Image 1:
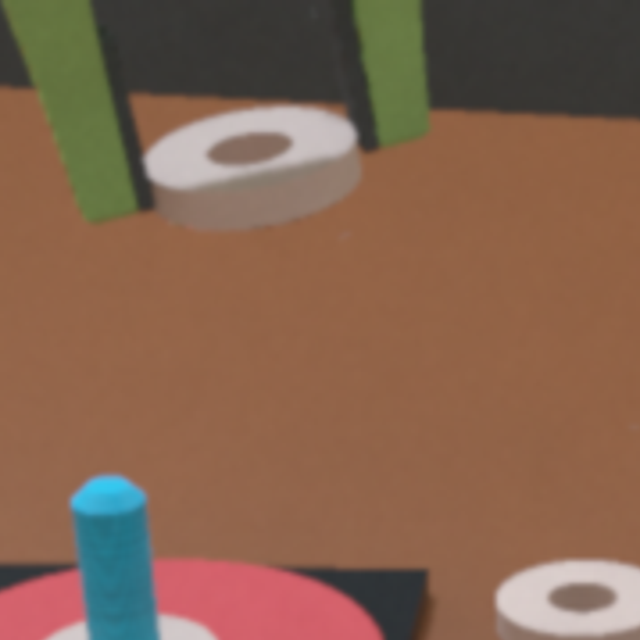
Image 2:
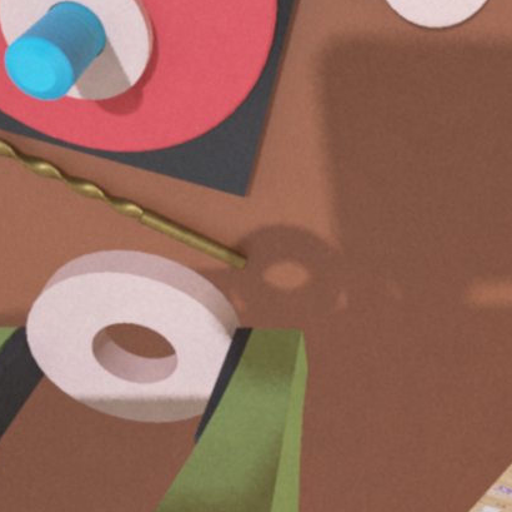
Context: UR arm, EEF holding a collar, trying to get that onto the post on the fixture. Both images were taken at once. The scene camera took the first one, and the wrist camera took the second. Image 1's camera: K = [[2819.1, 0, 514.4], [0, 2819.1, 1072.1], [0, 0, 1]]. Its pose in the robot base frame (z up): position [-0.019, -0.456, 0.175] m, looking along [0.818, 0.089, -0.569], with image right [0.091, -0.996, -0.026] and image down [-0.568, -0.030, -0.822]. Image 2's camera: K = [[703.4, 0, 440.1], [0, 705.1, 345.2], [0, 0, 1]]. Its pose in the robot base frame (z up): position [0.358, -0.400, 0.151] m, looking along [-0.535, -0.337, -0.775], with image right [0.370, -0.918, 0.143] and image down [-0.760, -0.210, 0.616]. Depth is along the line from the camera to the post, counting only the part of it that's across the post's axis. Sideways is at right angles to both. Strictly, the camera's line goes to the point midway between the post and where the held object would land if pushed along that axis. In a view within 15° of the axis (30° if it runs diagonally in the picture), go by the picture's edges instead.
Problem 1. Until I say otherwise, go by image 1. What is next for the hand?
Swing the collar's tail end 6° right and 4° away from the camera, pivoting on its leading end. Move the collar 21.2 mm left and 16.4 mm away from the camera. Then guide it straight on.
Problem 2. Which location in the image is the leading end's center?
x=256, y=188
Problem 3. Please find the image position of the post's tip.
x=106, y=485
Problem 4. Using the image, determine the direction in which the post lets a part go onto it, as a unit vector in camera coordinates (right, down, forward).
[0.03, 0.82, 0.57]
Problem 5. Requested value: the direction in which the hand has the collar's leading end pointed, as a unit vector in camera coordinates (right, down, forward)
[0.11, 0.77, 0.63]
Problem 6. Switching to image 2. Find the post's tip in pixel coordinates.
x=35, y=73
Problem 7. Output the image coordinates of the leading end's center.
x=145, y=329
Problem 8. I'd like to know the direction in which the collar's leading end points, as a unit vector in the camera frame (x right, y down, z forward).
[-0.04, -0.66, 0.75]
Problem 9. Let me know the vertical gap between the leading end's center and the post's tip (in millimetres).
41.1 mm
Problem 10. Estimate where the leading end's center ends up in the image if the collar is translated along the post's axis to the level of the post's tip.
x=189, y=185
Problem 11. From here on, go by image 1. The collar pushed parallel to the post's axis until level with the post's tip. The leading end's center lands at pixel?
x=282, y=524
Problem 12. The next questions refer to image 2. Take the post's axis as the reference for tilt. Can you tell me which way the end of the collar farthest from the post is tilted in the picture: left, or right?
Left
